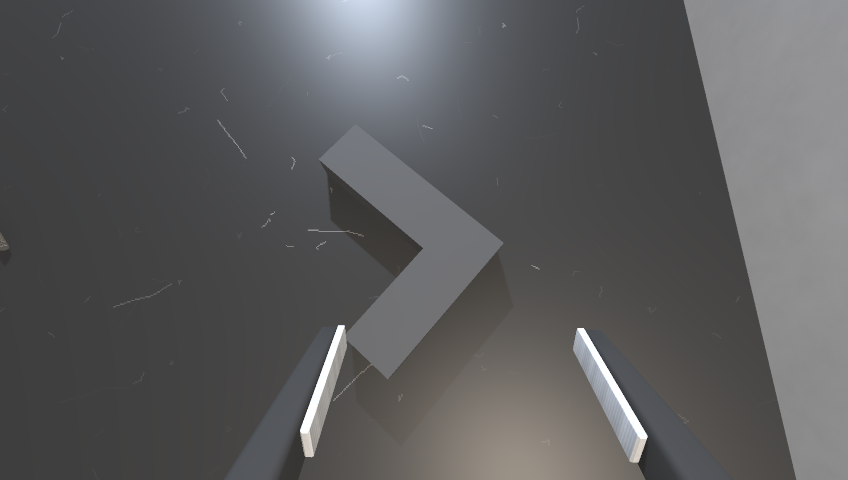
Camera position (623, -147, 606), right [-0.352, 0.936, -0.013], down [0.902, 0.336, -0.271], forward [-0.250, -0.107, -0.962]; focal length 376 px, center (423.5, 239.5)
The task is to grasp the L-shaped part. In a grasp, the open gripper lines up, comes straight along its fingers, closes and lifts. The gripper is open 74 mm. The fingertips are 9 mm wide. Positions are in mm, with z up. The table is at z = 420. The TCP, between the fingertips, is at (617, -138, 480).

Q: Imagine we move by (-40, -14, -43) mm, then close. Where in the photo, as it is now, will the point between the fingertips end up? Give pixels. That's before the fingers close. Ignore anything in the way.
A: (453, 244)

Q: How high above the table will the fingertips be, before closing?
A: 17 mm

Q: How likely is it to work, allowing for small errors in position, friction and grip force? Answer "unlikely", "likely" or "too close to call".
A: too close to call

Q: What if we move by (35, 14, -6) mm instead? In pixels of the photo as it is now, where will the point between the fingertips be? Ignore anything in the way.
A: (463, 460)

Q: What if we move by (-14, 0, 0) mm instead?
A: (473, 295)

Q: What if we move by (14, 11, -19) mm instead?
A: (472, 385)

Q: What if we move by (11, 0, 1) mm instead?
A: (449, 369)

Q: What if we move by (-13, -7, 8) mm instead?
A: (453, 288)

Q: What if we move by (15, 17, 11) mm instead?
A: (502, 408)
